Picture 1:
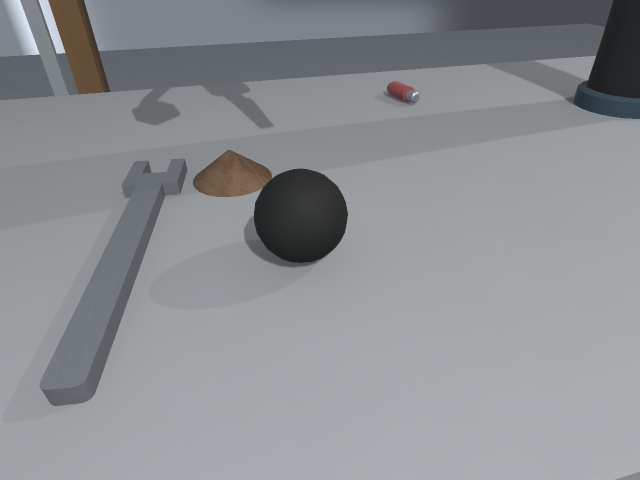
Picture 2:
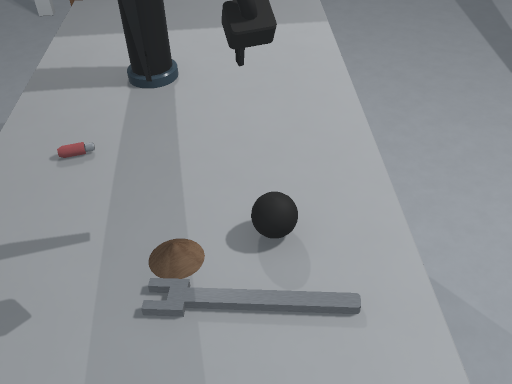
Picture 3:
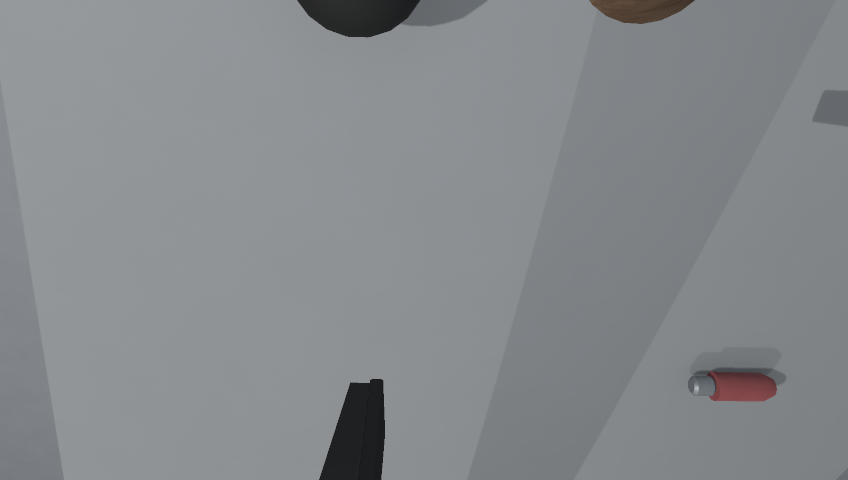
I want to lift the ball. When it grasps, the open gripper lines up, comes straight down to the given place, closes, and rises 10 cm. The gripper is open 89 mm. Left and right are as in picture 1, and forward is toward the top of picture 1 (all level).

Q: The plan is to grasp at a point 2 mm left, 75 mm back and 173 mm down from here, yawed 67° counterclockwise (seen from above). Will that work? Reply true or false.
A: true
